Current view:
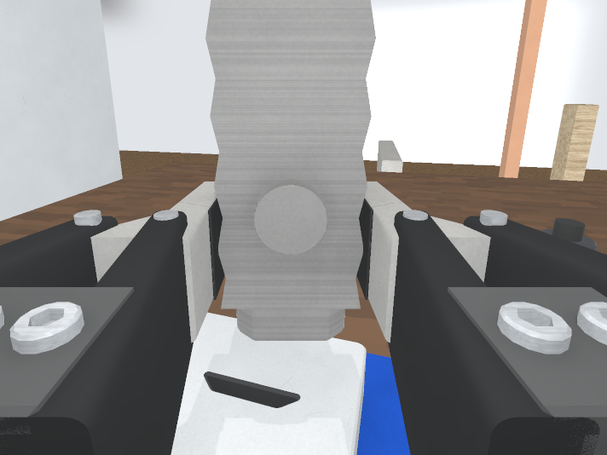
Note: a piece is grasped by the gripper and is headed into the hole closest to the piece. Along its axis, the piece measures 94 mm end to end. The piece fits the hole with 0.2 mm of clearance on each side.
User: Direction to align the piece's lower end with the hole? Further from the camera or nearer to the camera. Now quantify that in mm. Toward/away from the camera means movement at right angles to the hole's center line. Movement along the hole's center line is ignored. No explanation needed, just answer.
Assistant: 6.2 mm further
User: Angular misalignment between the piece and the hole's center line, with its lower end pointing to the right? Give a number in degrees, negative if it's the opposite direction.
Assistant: 0
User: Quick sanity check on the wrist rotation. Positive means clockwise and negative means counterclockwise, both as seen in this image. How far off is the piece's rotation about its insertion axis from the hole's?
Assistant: -17°
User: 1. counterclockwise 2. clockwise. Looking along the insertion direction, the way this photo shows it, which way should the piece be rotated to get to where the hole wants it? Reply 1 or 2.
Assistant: 2
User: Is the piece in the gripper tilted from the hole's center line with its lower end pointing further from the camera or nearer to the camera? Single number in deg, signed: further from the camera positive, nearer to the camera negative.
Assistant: 0
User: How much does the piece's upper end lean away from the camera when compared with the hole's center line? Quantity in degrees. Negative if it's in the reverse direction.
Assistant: 0
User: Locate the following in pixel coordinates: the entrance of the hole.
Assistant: (247, 390)
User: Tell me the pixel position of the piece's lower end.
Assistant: (290, 335)
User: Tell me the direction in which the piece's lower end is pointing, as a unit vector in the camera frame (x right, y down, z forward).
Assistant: [0.00, 0.97, 0.25]
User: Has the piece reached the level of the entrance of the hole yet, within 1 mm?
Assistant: No
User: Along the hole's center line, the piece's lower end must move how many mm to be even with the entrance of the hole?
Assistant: 26.5 mm
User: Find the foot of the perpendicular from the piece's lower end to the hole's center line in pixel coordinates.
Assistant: (245, 325)
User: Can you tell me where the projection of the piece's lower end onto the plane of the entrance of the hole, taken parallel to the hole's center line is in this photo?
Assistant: (290, 403)
